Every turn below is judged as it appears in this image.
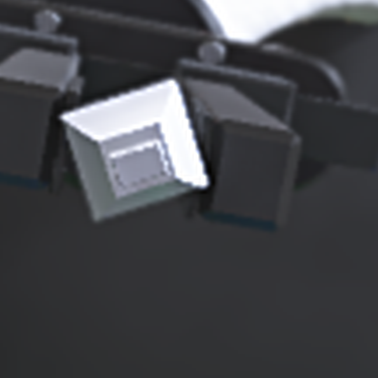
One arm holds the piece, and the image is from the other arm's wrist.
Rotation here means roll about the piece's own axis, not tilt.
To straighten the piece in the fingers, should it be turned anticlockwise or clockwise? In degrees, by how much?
28.1° clockwise

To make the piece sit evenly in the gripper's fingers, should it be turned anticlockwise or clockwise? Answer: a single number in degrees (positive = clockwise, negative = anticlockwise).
28.1
